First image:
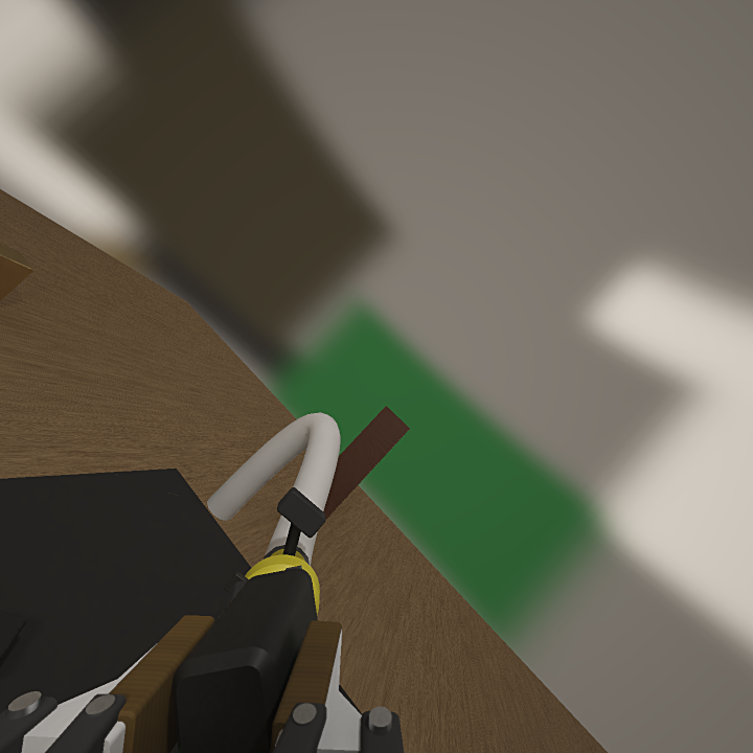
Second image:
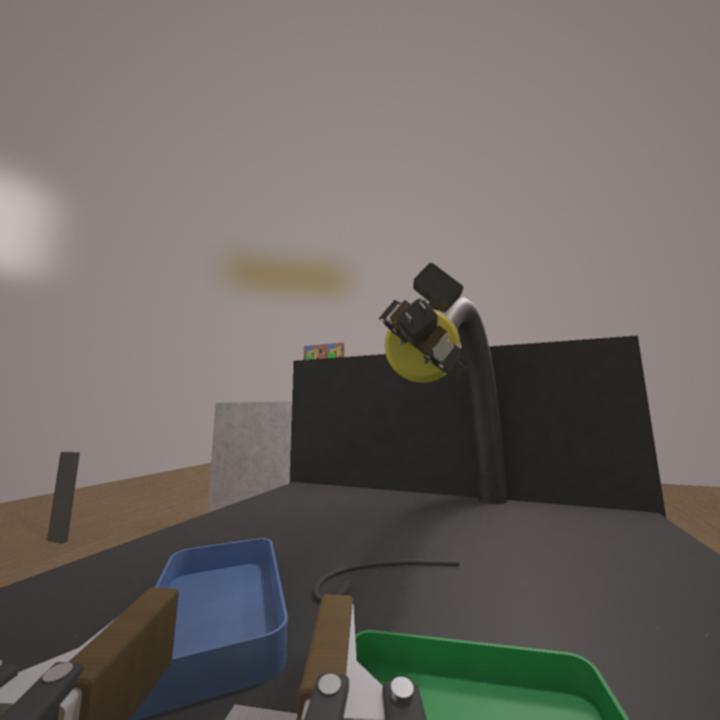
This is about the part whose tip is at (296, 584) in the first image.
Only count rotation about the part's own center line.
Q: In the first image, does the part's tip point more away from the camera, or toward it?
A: away
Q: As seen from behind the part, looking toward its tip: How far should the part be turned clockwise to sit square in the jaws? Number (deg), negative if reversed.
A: 12
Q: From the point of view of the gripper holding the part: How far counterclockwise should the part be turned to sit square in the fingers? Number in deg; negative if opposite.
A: -12
